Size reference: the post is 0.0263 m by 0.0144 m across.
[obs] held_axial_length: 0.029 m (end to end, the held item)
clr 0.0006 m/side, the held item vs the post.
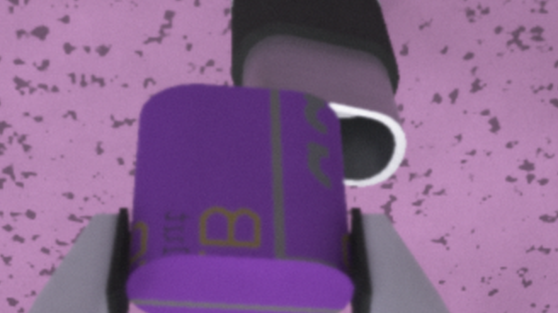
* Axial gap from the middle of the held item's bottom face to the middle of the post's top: 3.5 mm
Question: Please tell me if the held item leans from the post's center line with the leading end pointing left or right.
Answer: Right
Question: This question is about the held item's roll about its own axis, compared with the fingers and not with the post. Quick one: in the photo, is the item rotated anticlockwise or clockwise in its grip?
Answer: It's rotated clockwise in its grip.
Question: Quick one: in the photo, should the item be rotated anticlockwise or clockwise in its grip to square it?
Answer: It should be rotated anticlockwise in its grip.
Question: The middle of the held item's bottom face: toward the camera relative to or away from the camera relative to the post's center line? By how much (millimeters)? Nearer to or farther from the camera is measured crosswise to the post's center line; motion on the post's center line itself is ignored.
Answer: 6.8 mm toward
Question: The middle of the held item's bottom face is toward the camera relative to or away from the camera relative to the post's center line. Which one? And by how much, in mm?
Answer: 6.8 mm toward
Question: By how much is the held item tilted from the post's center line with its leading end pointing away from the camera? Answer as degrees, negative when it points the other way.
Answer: -20
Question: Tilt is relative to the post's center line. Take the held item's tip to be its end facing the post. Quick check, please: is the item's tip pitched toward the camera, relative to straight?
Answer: Yes
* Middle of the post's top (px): (324, 142)
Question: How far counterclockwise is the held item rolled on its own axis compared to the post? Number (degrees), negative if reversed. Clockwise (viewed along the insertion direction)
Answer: 7
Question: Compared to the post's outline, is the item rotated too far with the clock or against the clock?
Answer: against
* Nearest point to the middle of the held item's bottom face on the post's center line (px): (326, 154)
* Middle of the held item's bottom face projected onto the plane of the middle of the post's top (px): (239, 112)
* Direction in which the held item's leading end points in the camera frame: [-0.01, -0.79, 0.62]
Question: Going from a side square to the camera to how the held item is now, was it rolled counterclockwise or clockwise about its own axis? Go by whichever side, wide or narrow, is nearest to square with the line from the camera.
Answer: Clockwise
